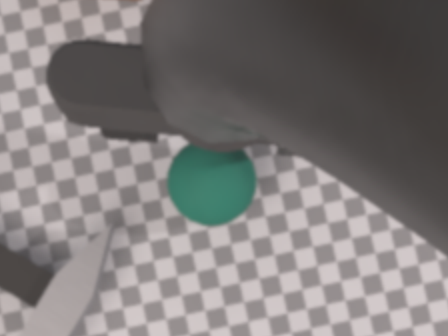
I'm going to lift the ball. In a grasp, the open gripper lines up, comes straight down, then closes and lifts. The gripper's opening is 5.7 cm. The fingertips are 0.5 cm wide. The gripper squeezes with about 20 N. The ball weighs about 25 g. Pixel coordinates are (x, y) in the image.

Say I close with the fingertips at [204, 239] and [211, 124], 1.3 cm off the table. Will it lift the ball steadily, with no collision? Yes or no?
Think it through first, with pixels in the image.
Way in: clear.
The fingers overlap it by 3.0 cm from their tips.
Width at the pads: 4.2 cm
Once gripped, the pads press on it head-on.
Weight: about 25 g
Center of mass: [211, 181], 0.2 cm horizontally from the middle of where it's gripped
The pads can hold that.
Answer: Yes
